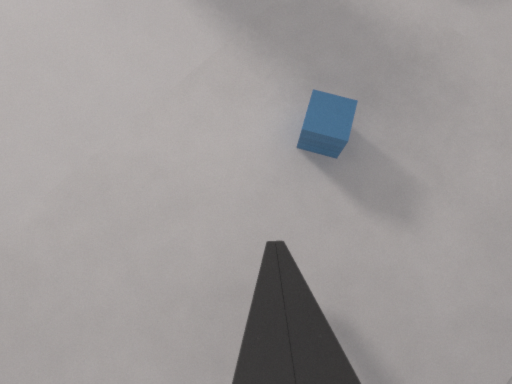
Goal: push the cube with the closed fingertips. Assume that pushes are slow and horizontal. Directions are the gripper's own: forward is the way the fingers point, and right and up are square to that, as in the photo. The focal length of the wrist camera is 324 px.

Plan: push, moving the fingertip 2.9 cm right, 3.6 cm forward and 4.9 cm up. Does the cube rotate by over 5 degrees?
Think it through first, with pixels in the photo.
The push goes from (274, 245) to (321, 134).
In the photo, it goes mostly up.
The center of mass is at (325, 125). Projected to the push's height, it's at (328, 119).
The push's line passes through the center of mass.
Pushing up, through the center of mass, slides it with almost no turn.
Answer: No

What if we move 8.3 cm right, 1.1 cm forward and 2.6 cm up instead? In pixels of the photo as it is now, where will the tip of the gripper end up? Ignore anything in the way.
(436, 185)

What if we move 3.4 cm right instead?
(342, 244)
